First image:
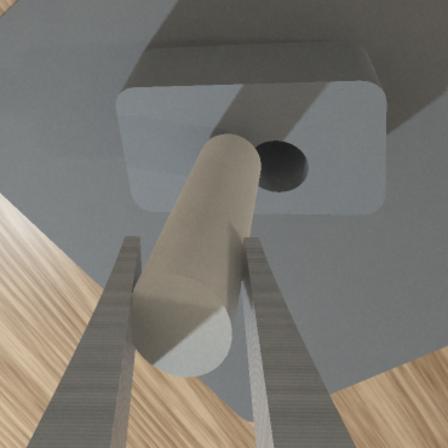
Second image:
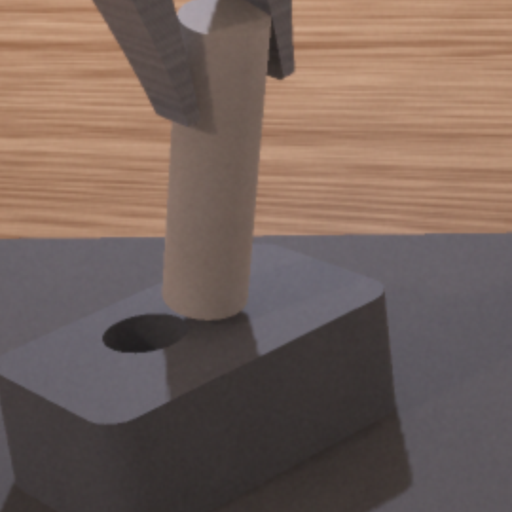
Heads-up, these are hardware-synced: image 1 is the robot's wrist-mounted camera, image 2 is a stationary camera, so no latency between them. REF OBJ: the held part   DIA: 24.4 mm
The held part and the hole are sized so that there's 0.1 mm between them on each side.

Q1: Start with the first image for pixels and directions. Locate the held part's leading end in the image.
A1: (229, 164)

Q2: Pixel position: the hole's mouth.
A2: (277, 166)

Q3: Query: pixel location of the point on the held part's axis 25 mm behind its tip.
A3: (219, 194)

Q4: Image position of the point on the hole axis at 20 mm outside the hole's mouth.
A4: (277, 201)

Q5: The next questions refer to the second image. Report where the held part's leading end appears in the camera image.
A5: (205, 295)

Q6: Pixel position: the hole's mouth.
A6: (145, 333)

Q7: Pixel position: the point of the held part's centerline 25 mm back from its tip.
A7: (210, 220)

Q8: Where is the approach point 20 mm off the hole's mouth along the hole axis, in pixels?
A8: (135, 269)

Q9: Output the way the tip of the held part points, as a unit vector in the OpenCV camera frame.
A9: [-0.03, 0.85, 0.53]

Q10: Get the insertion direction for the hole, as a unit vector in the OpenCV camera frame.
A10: [0.15, 0.91, 0.38]

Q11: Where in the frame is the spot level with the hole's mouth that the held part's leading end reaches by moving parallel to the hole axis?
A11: (207, 315)

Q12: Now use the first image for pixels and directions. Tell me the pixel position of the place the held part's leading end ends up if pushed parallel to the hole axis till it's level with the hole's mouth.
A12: (230, 154)

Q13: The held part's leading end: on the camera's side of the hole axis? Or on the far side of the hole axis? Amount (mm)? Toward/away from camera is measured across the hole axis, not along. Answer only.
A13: 4.2 mm to the camera's side

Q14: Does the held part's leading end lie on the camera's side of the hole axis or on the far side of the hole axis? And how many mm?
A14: 4.2 mm to the camera's side

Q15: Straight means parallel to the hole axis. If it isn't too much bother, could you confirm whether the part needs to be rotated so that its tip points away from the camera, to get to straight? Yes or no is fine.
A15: No

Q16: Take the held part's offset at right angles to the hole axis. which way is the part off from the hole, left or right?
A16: left

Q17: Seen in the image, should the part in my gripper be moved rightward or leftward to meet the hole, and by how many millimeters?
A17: Rightward, 18.6 mm

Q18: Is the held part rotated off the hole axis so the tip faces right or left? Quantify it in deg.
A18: 4° right

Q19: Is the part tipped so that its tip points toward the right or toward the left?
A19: Its tip points toward the right.
